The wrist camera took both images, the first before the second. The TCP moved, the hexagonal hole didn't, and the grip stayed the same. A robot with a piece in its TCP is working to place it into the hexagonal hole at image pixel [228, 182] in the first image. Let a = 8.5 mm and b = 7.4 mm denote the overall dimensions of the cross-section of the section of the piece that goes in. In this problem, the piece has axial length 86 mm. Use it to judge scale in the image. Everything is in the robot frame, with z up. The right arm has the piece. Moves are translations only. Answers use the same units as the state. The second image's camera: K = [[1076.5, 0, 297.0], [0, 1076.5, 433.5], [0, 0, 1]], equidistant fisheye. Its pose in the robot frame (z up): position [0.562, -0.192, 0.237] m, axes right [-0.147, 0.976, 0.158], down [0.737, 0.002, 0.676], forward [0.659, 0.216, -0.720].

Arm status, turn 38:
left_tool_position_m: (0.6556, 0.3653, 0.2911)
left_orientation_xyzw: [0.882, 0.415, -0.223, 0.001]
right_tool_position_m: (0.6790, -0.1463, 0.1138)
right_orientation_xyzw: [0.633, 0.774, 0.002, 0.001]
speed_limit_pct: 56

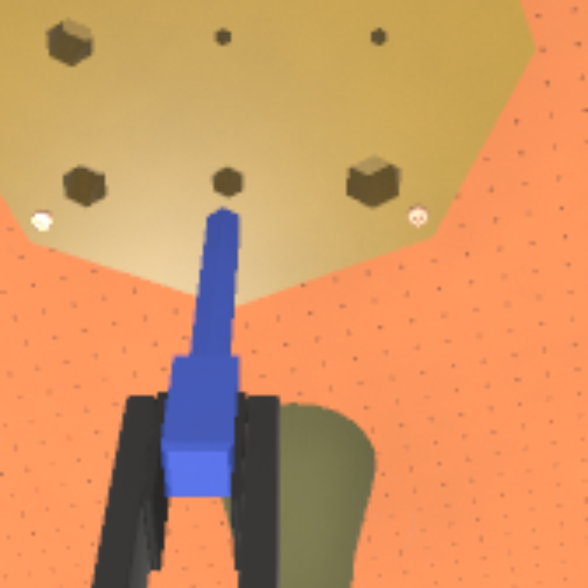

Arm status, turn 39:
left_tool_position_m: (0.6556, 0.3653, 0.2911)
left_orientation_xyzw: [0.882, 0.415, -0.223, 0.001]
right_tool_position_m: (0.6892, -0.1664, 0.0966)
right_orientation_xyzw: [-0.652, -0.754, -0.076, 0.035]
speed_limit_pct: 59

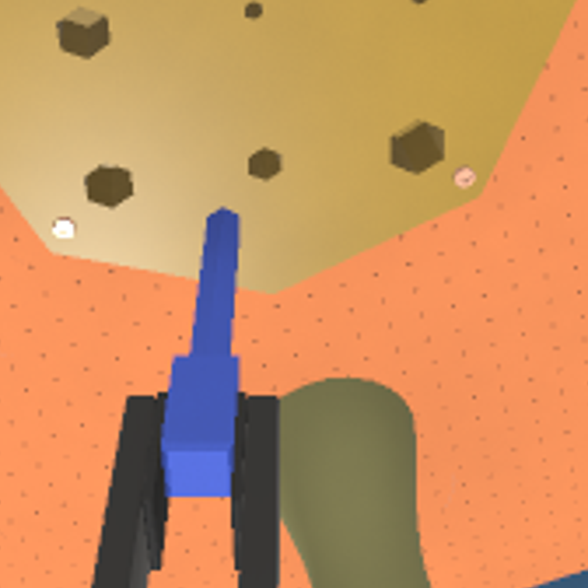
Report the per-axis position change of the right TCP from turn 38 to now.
(0.0102, -0.0201, -0.0172)
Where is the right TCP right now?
(0.6892, -0.1664, 0.0966)
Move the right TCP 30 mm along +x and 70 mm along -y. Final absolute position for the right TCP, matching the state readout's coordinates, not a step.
(0.7192, -0.2364, 0.0966)
